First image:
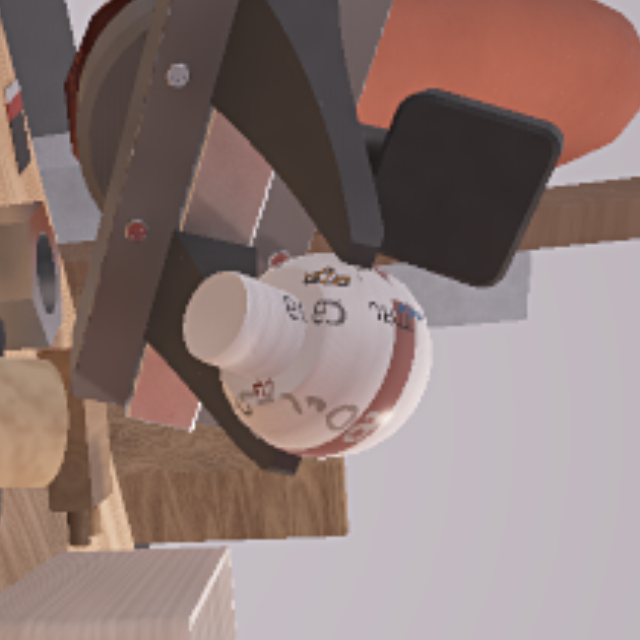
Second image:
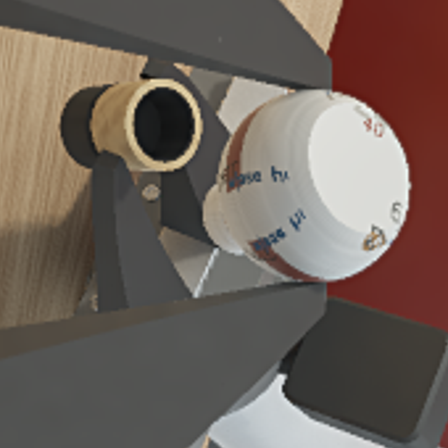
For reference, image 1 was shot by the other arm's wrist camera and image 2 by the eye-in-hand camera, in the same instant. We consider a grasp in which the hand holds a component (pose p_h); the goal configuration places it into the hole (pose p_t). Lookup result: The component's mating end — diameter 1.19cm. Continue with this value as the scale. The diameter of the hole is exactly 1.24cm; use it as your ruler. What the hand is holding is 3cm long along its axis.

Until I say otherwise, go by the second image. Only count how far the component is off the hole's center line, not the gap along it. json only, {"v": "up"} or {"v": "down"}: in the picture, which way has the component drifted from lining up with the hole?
{"v": "down"}
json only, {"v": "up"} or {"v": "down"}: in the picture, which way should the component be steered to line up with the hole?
{"v": "up"}
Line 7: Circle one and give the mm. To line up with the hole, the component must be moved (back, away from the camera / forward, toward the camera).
Back, away from the camera, 1.6 mm
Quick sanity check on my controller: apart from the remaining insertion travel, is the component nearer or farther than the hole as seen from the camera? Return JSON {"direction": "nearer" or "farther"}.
{"direction": "nearer"}
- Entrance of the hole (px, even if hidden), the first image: [39, 423]
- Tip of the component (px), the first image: [214, 314]
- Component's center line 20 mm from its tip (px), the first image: [322, 355]
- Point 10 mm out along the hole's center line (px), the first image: [111, 424]
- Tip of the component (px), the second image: [232, 217]
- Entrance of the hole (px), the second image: [164, 124]
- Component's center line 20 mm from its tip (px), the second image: [313, 186]
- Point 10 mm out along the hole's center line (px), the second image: [199, 123]
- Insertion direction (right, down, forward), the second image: [-0.68, -0.03, 0.73]
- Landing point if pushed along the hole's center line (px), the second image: [156, 213]
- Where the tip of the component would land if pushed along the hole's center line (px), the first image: [64, 305]
